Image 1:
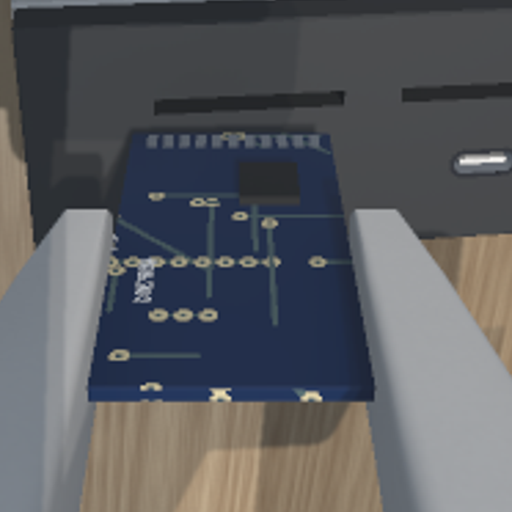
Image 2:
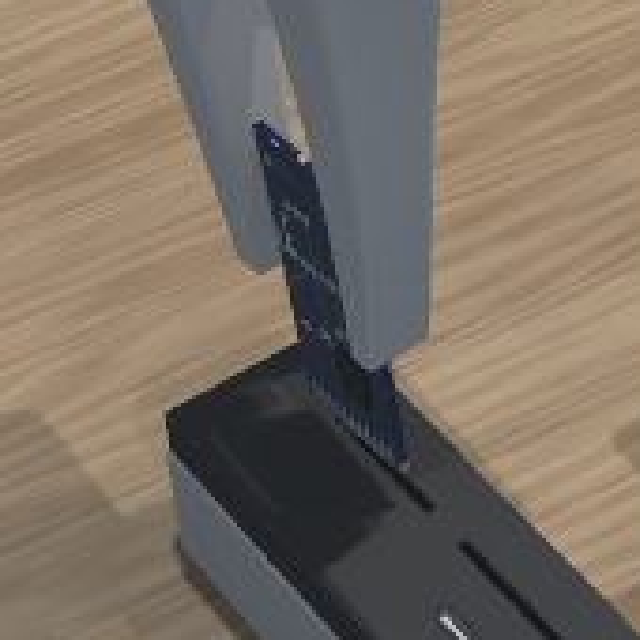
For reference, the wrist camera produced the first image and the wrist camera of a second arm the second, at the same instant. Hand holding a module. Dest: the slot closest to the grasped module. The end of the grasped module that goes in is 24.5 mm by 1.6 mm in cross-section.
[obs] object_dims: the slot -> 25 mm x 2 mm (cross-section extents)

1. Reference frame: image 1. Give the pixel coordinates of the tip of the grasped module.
(231, 138)

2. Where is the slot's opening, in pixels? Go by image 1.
(250, 102)

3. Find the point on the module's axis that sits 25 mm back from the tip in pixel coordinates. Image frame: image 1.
(231, 241)

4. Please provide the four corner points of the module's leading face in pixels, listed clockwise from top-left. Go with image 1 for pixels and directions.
(133, 133), (329, 133), (328, 144), (133, 144)

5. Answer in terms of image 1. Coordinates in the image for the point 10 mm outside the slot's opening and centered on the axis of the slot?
(262, 132)

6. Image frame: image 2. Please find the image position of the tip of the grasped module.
(358, 430)

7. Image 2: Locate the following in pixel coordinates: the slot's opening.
(383, 461)

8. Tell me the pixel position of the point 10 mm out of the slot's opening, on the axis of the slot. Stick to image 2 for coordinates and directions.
(382, 418)

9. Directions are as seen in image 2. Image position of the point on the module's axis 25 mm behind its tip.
(334, 306)

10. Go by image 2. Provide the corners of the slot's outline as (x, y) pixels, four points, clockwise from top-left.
(332, 416), (342, 410), (436, 507), (425, 513)

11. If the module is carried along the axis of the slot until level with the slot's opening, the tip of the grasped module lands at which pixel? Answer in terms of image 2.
(359, 455)

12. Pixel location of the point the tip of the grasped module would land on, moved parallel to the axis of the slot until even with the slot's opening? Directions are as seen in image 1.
(225, 121)

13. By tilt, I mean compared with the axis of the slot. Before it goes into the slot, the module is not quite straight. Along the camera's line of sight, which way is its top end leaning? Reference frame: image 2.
Away from the camera

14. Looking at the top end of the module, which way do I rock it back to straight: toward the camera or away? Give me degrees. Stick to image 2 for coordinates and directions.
Toward the camera, 5°

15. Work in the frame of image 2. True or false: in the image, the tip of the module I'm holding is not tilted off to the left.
True

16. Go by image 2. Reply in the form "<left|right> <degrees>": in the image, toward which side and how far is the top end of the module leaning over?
left 6

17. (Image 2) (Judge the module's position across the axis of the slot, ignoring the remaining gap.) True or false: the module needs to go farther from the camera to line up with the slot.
False

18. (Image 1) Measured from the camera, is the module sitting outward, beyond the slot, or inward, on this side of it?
Outward

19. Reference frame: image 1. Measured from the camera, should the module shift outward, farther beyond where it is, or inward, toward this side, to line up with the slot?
Inward
